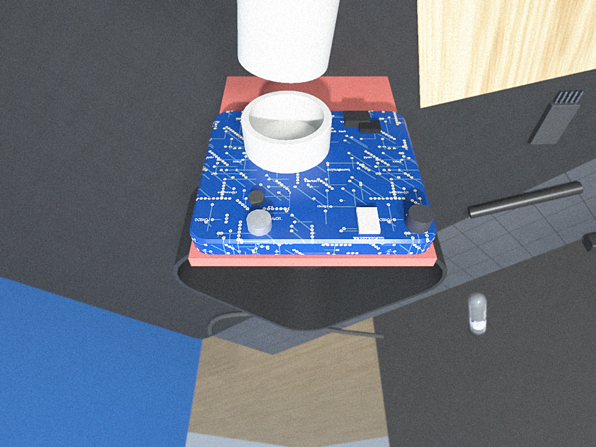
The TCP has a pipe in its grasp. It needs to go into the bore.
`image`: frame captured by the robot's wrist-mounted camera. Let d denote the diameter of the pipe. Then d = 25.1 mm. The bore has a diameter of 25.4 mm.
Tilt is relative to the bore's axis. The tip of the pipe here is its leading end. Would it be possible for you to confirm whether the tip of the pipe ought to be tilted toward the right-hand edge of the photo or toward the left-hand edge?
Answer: It ought to be tilted toward the right-hand edge.
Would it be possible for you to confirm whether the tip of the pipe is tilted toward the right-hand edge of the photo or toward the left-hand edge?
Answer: It is tilted toward the left-hand edge.
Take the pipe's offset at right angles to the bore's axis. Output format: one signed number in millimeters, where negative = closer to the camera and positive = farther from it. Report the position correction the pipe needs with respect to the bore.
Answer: 6.0
